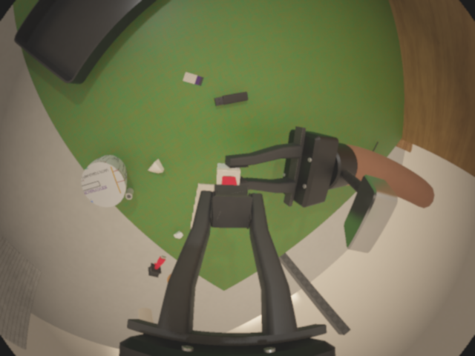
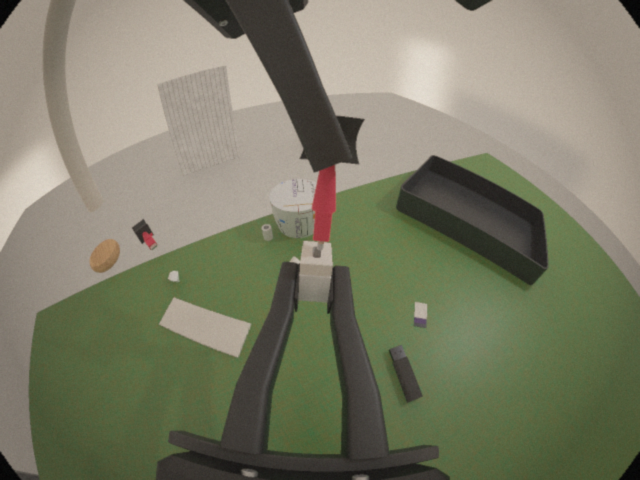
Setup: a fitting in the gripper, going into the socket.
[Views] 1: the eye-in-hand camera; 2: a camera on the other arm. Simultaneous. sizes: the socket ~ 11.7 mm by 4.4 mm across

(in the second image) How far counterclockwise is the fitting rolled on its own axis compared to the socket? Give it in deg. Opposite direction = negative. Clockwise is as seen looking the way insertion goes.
0

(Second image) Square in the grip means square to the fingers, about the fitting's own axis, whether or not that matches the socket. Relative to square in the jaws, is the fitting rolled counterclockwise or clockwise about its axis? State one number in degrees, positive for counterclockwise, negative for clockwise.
0

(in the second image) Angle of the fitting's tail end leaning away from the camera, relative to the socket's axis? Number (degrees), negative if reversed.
0

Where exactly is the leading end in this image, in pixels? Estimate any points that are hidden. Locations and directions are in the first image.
[228, 178]

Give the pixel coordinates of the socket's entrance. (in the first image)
[228, 177]

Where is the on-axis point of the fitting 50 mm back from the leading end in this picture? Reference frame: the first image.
[231, 204]

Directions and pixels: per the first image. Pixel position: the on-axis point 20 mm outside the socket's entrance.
[229, 186]

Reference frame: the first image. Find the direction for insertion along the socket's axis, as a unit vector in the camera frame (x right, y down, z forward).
[-0.08, -0.36, 0.93]

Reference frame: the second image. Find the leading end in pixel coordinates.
[320, 245]

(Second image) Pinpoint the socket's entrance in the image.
[316, 251]

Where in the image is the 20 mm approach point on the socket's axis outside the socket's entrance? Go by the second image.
[320, 214]

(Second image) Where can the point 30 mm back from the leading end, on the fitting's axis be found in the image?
[326, 186]

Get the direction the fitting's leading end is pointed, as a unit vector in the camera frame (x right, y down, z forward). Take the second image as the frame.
[-0.09, 0.88, 0.46]

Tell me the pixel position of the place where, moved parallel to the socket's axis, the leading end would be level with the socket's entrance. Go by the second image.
[319, 252]

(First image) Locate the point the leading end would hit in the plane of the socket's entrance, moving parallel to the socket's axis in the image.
[228, 176]
